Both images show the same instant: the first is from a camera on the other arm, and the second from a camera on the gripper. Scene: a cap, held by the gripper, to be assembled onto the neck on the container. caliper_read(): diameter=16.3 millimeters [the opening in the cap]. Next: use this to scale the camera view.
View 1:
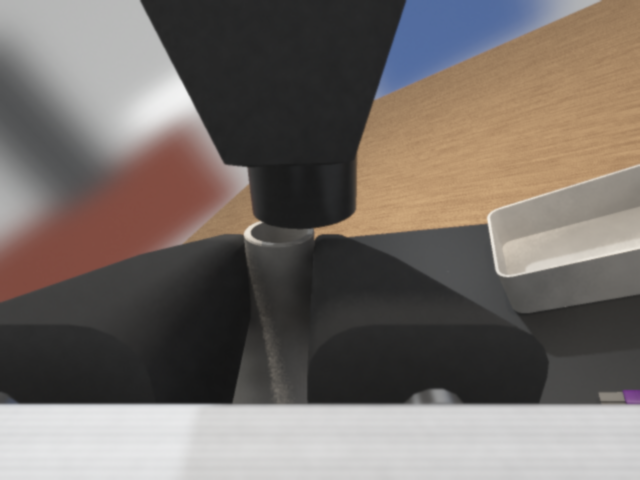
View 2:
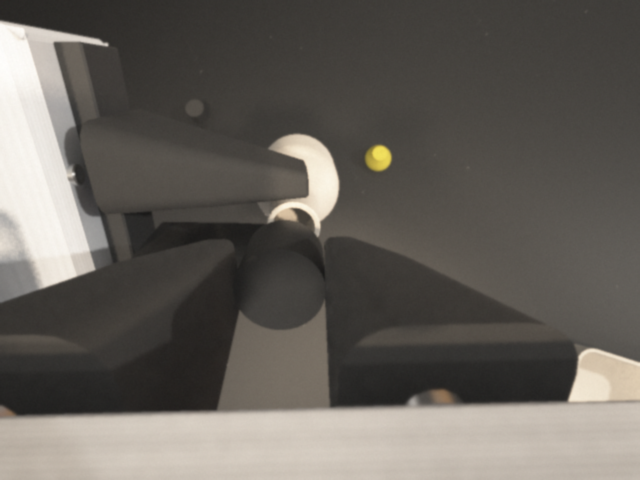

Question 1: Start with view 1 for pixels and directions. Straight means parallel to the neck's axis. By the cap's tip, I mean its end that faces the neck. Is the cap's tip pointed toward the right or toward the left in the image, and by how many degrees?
Toward the right, 2°
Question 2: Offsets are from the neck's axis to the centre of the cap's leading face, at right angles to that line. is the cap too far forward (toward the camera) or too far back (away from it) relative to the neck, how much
too far forward, 2.6 mm
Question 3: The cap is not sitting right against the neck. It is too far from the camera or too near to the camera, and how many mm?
Too near to the camera, by 2.6 mm.
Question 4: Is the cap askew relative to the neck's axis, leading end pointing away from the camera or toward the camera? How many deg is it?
1 degree away
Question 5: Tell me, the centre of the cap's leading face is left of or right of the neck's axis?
Right
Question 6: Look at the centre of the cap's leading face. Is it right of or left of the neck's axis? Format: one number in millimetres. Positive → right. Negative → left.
+5.2
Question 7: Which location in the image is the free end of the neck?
[279, 230]
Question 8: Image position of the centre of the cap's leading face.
[304, 208]
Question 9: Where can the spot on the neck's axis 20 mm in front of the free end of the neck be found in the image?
[274, 129]
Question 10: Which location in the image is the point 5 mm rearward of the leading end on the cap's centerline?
[303, 183]
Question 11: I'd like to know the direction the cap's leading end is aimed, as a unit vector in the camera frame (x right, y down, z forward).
[0.03, 0.90, 0.44]
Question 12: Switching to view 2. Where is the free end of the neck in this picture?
[293, 227]
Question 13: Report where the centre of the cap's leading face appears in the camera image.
[285, 255]
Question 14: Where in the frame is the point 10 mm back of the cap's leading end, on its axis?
[282, 273]
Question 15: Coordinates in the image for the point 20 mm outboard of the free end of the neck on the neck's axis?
[290, 262]
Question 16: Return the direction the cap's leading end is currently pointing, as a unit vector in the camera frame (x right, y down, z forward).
[-0.02, -0.38, 0.92]
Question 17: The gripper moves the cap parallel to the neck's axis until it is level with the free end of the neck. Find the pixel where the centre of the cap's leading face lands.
[286, 246]
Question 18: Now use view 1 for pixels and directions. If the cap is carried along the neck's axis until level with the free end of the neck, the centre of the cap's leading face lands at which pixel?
[305, 234]
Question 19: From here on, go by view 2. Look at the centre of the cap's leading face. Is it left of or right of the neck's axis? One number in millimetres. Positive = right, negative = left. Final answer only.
-1.4
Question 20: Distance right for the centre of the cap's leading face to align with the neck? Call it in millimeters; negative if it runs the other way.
+1.4
